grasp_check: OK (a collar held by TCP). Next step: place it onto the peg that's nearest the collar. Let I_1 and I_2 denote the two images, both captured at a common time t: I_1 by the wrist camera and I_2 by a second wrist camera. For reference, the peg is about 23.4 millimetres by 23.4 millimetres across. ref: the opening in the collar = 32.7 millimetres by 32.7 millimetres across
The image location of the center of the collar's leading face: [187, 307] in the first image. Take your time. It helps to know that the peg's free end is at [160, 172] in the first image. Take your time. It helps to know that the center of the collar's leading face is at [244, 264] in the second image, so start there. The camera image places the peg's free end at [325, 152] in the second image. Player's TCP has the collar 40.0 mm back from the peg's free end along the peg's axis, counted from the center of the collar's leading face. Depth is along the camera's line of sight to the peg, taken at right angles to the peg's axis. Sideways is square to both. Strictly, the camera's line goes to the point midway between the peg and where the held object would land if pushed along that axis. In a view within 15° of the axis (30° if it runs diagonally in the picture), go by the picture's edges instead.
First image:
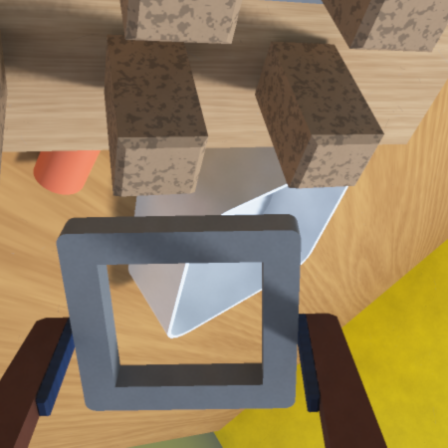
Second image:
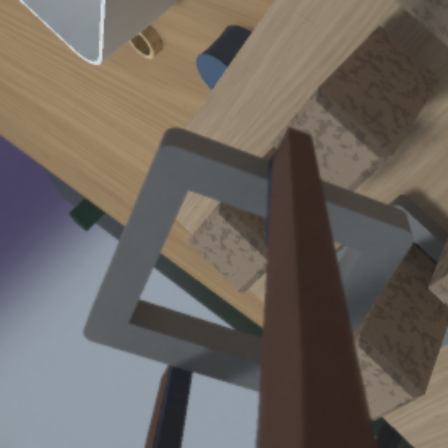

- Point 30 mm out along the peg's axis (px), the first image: [176, 271]
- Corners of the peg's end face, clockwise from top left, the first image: [125, 148], [201, 147], [190, 193], [121, 196]
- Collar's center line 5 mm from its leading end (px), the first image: [185, 324]
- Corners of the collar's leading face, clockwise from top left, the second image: [168, 122], [411, 212], [305, 379], [89, 312]
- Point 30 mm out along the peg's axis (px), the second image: [266, 226]
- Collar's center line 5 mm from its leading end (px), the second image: [242, 283]
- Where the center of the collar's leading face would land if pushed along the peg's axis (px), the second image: [327, 157]
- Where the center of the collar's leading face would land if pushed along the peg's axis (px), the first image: [163, 169]
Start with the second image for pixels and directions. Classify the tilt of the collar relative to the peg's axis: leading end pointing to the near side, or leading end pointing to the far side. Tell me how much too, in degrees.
Far side, 16°
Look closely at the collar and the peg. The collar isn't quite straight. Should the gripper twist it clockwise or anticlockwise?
clockwise
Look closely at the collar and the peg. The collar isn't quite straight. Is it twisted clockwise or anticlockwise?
anticlockwise
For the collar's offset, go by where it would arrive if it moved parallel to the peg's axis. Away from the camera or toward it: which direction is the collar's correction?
Toward the camera.
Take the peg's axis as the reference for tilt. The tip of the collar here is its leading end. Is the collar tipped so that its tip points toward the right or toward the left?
Its tip points toward the left.
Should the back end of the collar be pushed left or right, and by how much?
Left, 23°
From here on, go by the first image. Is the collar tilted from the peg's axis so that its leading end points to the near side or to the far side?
Far side
